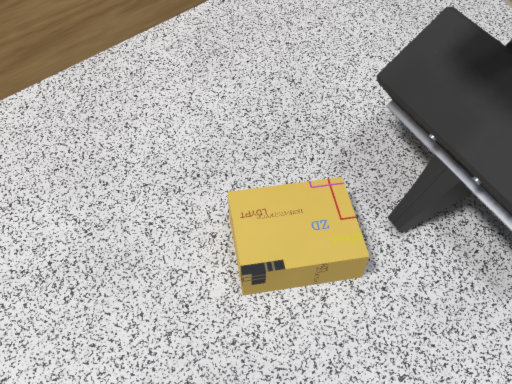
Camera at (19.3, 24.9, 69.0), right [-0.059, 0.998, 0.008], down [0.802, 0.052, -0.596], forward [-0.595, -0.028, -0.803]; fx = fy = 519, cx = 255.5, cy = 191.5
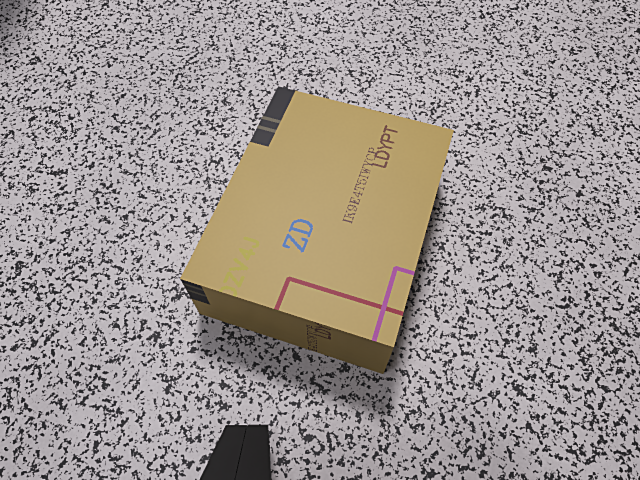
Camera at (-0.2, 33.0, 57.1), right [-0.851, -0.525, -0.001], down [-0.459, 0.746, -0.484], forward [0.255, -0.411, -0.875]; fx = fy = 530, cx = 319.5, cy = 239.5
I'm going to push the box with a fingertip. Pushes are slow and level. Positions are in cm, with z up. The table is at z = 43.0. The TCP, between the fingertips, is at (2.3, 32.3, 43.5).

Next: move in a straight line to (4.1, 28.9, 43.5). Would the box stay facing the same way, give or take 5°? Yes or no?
No

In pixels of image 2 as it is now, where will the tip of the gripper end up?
(265, 294)
